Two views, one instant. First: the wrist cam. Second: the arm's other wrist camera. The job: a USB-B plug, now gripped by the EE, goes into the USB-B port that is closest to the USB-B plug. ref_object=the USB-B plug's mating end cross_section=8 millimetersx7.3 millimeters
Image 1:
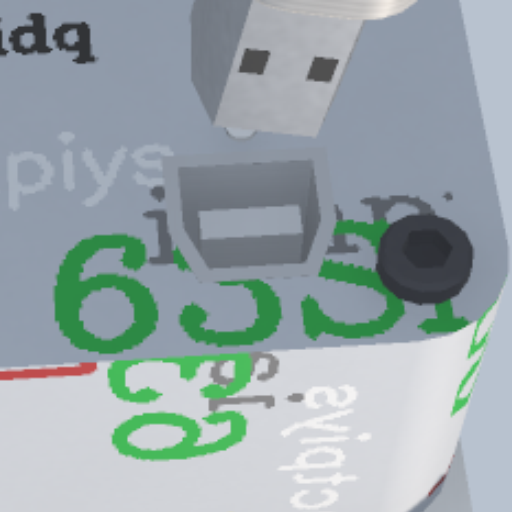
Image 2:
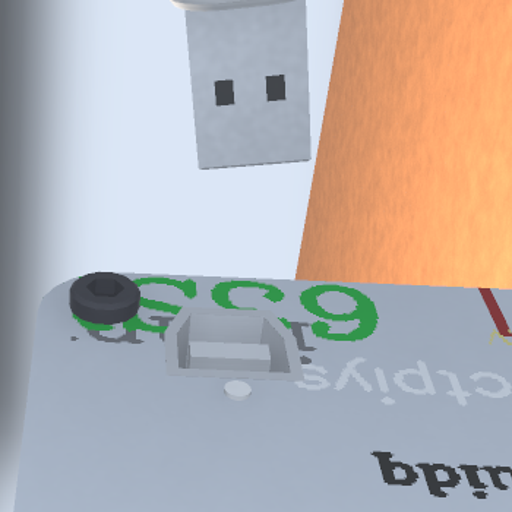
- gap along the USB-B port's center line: 15.6 mm
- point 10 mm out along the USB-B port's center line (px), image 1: x=258, y=108
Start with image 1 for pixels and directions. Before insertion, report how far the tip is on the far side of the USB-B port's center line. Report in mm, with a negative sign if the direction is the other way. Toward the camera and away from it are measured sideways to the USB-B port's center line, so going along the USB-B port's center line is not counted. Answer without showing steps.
-2.8
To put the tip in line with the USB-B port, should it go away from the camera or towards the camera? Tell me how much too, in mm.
away, 2.8 mm
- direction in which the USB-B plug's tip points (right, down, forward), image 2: [0.13, 0.85, 0.51]
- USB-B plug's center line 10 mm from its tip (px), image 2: x=245, y=13
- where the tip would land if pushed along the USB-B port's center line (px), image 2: x=232, y=323
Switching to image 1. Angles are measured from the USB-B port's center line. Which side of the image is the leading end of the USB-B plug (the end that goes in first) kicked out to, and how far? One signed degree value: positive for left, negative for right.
10°
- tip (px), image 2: x=253, y=147
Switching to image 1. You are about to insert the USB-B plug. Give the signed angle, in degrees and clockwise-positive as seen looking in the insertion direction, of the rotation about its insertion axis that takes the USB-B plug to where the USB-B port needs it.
-4°
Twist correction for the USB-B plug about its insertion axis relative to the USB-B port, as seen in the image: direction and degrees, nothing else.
counterclockwise 4°
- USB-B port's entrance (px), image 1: x=251, y=214
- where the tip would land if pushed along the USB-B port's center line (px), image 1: x=250, y=250
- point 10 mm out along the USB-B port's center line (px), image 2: x=244, y=232
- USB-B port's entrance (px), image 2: x=230, y=342
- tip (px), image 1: x=262, y=79
